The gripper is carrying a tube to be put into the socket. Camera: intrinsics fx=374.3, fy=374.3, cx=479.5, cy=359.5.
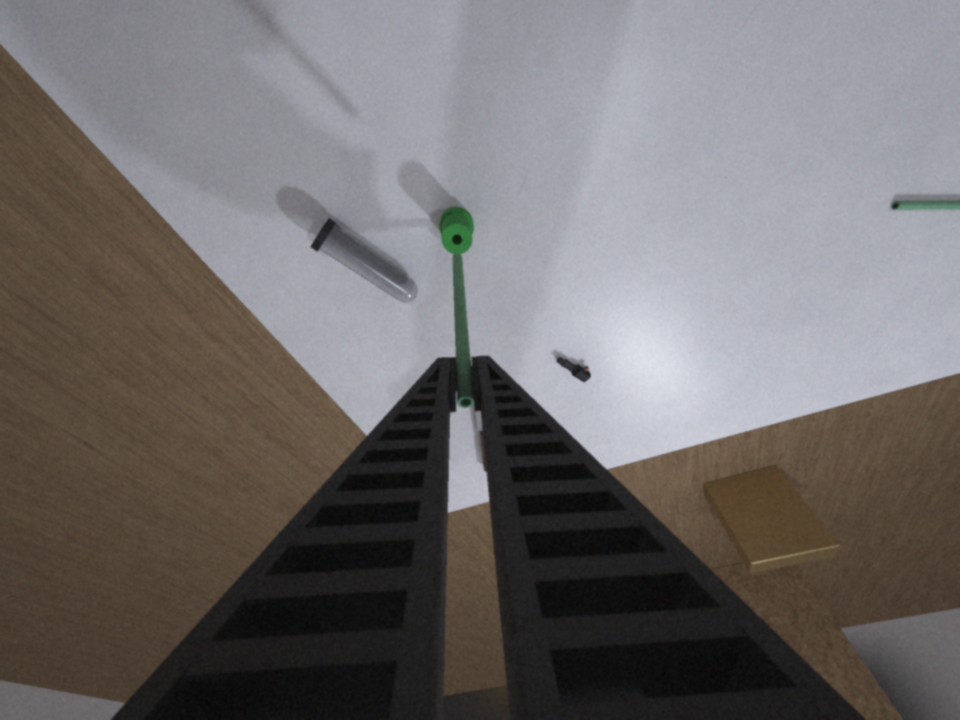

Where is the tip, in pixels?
[457, 258]

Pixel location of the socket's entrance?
[457, 239]

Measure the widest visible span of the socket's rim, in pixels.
11 px

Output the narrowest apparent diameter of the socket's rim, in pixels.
10 px

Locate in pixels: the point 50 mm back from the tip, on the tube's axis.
[459, 300]

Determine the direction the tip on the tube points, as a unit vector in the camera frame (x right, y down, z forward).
[-0.07, -0.64, 0.77]

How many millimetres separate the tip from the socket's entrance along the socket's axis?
33.2 mm

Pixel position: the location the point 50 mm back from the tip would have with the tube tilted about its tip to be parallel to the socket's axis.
[458, 299]

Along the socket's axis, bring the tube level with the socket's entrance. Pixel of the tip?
[456, 237]

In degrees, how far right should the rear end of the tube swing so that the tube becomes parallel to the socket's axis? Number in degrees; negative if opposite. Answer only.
-1

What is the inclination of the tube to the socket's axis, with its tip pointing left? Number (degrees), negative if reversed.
1

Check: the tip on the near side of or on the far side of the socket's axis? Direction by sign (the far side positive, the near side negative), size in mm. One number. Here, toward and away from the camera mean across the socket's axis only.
-1.3

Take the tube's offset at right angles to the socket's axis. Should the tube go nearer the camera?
No

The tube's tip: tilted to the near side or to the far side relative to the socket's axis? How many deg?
near side, 1°

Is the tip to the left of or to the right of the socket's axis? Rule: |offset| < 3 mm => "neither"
neither
